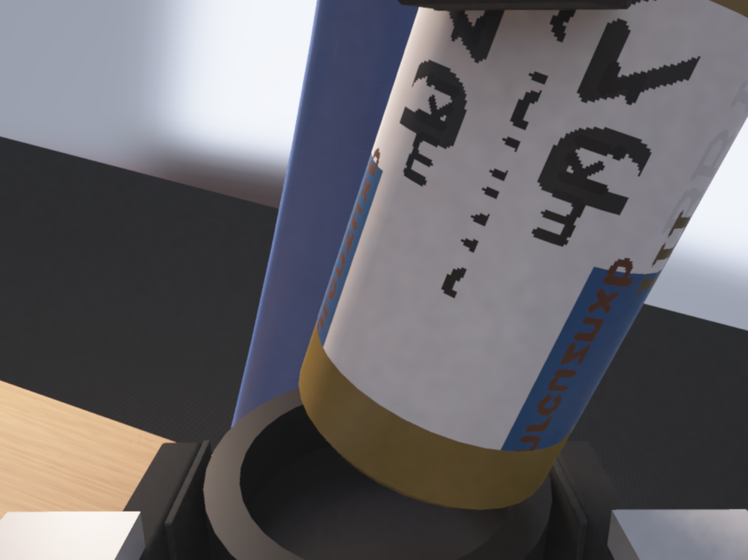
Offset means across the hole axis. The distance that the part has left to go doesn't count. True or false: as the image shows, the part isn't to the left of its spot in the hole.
True

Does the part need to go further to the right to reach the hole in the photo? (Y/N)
N

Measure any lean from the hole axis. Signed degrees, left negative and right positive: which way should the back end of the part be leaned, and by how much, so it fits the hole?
-17°

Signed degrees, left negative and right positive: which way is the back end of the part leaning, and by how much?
+17°

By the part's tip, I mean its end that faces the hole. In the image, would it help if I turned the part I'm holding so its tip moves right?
Yes

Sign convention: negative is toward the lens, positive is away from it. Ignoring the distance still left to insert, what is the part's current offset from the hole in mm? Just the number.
-2.6

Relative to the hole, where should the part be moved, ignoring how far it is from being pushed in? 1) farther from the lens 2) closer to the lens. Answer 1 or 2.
1
